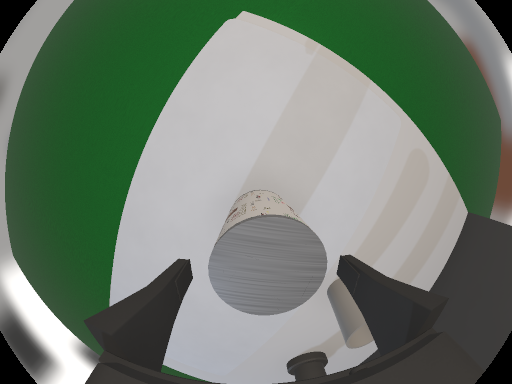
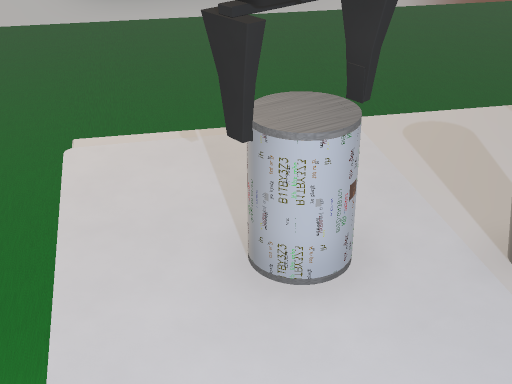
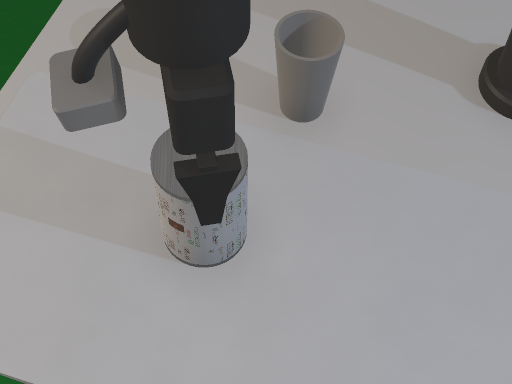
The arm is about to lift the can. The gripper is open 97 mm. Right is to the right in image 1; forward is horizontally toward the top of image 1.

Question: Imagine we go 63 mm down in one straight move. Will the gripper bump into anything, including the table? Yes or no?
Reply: No
